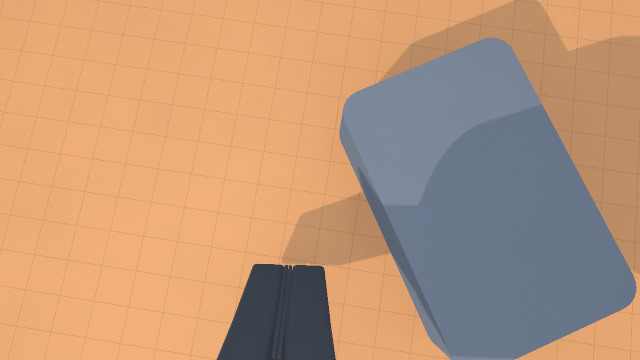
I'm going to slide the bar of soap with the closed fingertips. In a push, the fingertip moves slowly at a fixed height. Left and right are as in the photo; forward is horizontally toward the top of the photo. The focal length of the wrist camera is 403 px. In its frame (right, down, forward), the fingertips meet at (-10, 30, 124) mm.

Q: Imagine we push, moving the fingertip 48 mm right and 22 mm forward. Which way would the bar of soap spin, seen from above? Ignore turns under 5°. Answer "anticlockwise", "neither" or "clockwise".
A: neither

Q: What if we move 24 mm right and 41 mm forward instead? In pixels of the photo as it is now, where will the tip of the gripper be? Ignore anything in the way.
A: (365, 150)
